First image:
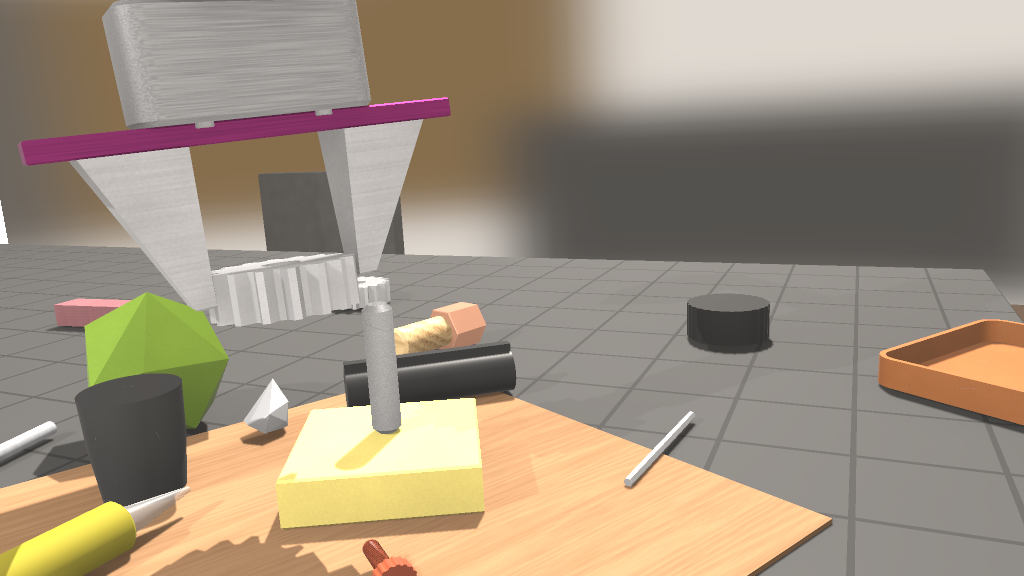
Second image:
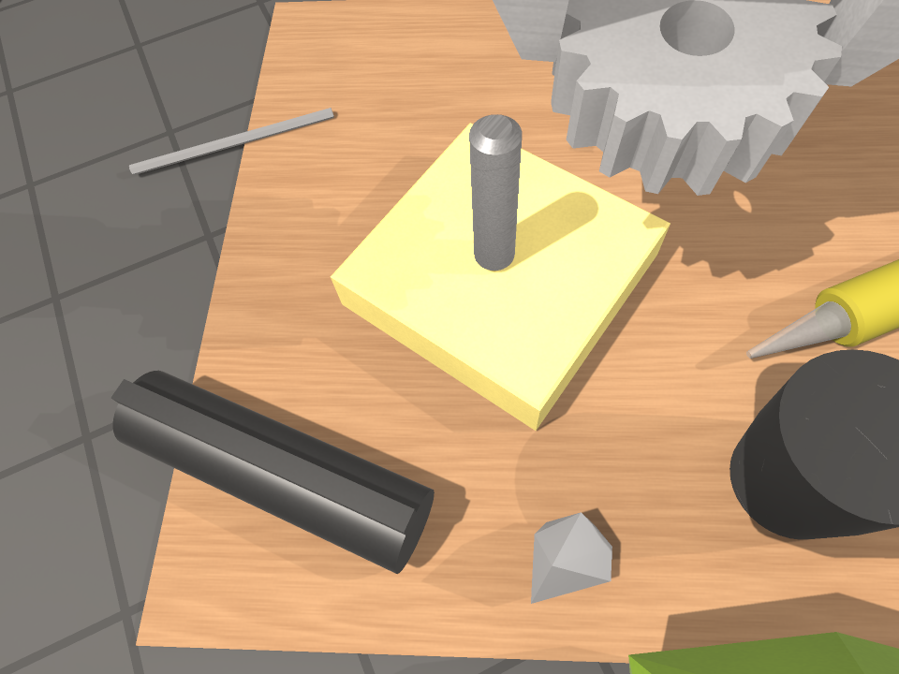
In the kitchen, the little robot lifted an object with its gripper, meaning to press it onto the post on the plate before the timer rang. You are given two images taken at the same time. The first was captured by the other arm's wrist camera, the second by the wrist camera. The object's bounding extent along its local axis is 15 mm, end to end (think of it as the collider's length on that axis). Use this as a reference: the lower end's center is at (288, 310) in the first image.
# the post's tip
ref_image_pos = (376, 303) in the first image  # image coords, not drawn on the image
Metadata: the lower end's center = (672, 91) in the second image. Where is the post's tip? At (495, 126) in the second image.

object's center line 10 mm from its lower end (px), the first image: (283, 279)
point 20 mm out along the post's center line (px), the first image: (371, 246)
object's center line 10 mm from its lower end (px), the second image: (688, 50)
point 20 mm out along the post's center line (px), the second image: (496, 39)
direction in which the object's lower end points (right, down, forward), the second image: [0.06, 0.36, 0.93]
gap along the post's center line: 4.4 mm
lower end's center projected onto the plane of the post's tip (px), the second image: (667, 109)
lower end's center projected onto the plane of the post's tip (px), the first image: (289, 324)
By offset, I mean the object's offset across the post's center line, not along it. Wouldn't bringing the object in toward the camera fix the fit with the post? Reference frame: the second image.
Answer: Yes
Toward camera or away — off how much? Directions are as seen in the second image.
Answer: 9.6 mm away from the camera.
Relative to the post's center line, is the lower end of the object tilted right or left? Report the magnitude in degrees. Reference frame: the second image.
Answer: left, 1°
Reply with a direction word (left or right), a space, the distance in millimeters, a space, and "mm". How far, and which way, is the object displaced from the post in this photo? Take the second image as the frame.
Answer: right 31.7 mm
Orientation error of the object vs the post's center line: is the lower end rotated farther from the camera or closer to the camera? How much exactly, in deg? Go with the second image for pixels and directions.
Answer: farther, 5°
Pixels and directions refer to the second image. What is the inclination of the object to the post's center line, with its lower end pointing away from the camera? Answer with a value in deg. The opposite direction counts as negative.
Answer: 5
